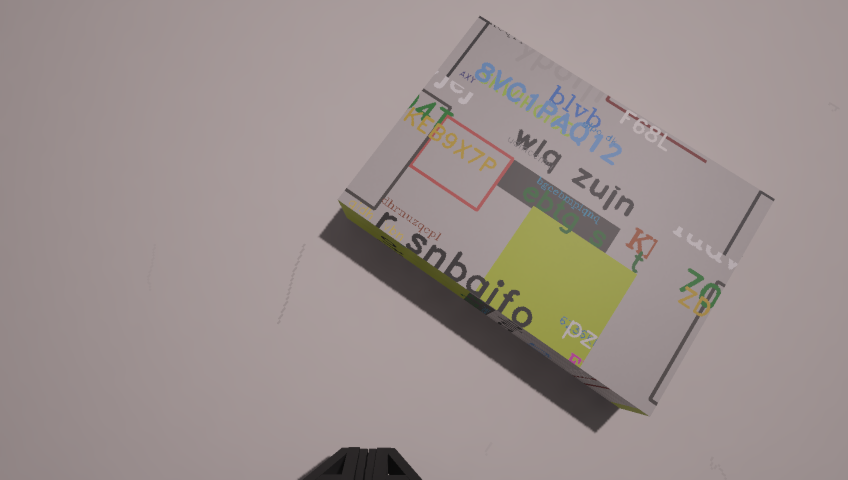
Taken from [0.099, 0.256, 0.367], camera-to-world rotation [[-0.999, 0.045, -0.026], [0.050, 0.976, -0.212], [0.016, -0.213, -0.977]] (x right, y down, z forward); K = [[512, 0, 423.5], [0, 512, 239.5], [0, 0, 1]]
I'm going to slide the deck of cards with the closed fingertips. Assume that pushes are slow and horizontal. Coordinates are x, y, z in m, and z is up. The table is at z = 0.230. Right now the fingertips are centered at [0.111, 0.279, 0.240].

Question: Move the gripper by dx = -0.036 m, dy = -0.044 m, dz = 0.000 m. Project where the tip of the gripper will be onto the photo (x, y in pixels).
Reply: [505, 262]

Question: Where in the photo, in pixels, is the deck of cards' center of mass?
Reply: [548, 209]

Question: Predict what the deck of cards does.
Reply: It slides along with almost no turn.
